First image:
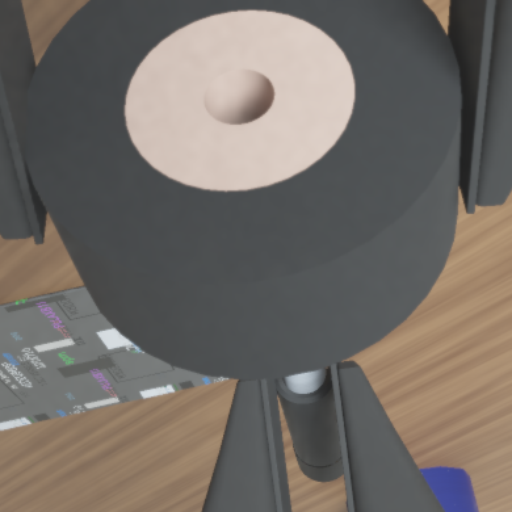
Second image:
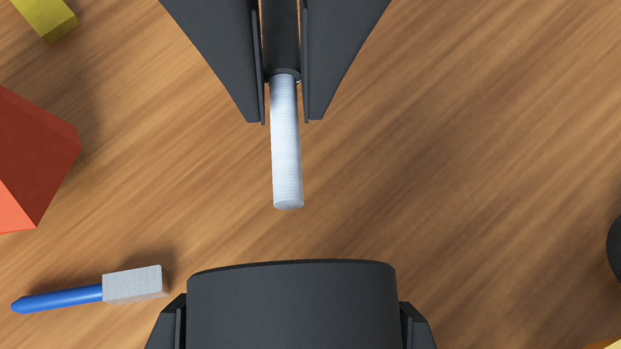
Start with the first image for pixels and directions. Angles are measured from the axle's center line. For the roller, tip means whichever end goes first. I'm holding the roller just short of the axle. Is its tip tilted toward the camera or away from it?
Toward the camera.

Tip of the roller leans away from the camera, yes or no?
No
